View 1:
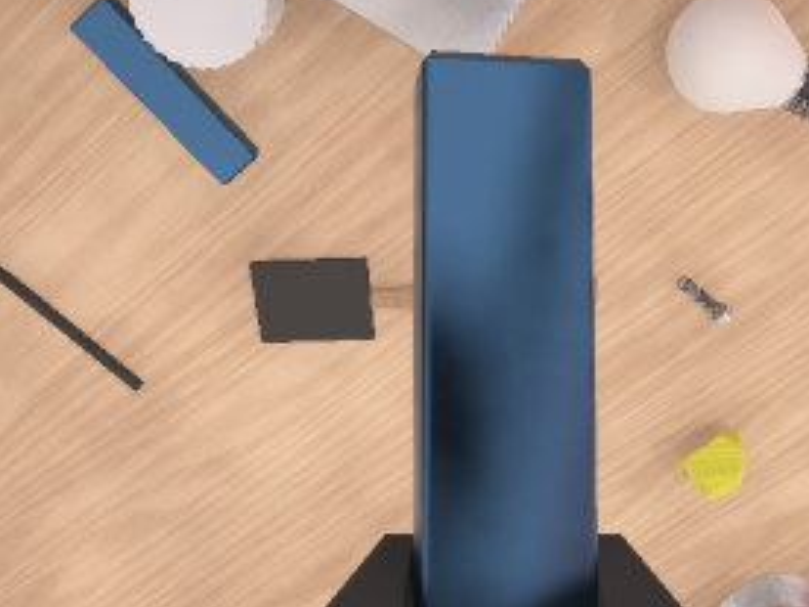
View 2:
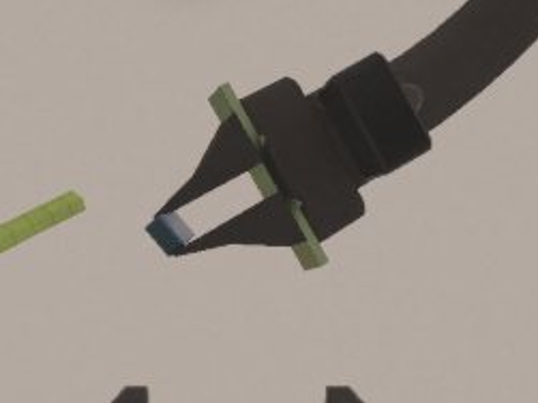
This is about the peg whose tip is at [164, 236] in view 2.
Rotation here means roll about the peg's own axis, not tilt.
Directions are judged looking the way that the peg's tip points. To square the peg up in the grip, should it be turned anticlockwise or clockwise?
anticlockwise
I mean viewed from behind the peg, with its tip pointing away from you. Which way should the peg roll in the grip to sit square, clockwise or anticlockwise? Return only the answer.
anticlockwise
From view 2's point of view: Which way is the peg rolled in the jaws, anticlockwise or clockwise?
anticlockwise
